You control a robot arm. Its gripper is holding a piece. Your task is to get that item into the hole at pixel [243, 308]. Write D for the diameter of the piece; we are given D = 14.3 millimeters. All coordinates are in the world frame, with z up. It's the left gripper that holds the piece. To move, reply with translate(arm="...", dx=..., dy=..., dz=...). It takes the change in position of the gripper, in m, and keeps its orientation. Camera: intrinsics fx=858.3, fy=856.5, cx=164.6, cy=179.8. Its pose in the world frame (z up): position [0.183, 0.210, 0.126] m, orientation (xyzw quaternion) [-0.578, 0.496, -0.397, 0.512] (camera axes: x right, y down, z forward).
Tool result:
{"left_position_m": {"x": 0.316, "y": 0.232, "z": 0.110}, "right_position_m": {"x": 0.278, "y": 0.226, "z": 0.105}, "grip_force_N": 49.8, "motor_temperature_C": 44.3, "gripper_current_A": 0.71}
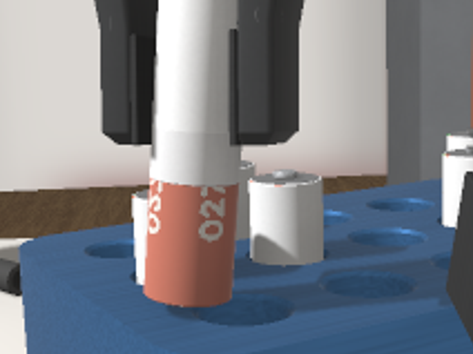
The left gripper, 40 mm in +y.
translate(arm="left", dx=0.000, dy=0.040, dz=0.000)

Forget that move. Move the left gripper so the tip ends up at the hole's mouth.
translate(arm="left", dx=0.000, dy=-0.009, dz=-0.002)
